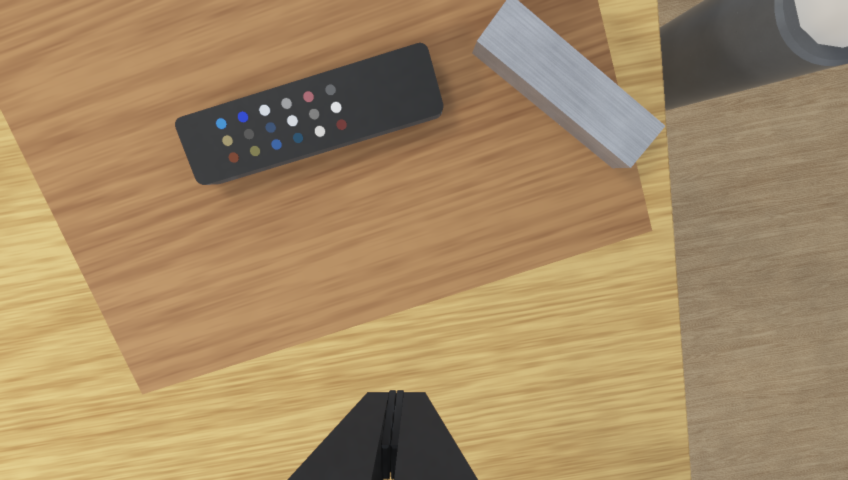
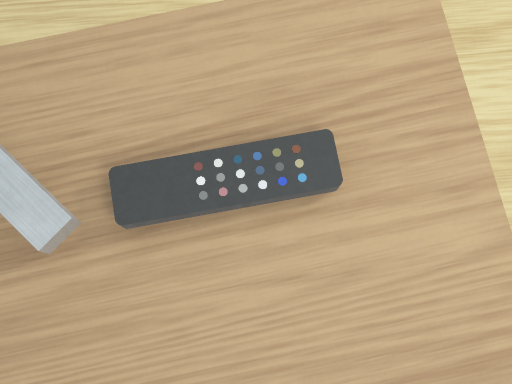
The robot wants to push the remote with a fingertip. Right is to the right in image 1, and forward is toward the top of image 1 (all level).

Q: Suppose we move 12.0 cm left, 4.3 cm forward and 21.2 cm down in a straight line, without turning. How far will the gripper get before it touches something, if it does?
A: About 23.2 cm
